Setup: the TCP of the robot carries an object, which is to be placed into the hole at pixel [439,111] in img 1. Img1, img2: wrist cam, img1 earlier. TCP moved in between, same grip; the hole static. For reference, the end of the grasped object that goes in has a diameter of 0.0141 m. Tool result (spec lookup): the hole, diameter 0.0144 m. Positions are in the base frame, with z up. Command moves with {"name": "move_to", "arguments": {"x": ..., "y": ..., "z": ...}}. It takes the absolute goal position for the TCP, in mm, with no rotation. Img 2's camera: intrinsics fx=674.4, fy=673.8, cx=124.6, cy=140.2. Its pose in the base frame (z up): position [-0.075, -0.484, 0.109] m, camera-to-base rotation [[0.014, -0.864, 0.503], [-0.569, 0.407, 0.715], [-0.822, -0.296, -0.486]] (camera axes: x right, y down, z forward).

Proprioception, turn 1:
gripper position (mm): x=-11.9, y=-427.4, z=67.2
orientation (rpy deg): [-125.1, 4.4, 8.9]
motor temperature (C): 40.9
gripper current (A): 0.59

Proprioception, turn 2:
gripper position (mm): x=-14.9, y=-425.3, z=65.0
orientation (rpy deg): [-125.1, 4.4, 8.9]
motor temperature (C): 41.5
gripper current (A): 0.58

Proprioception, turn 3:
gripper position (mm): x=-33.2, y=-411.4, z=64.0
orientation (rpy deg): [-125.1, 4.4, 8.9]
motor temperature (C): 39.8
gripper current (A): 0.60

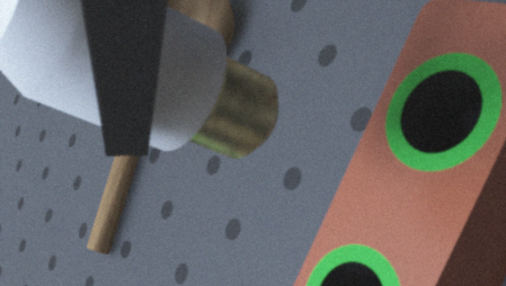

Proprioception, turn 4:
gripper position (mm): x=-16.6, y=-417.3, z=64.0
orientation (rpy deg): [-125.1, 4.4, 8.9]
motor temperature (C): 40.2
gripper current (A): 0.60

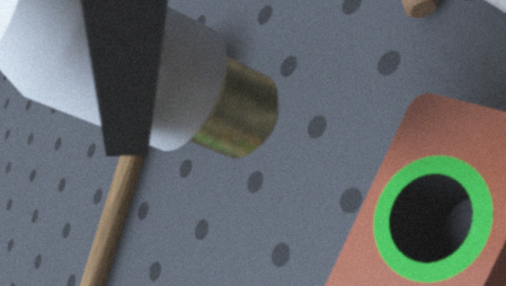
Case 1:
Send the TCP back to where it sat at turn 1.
{"name": "move_to", "arguments": {"x": -11.9, "y": -427.4, "z": 67.2}}

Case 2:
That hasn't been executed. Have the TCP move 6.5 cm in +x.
{"name": "move_to", "arguments": {"x": 48.4, "y": -417.3, "z": 64.0}}
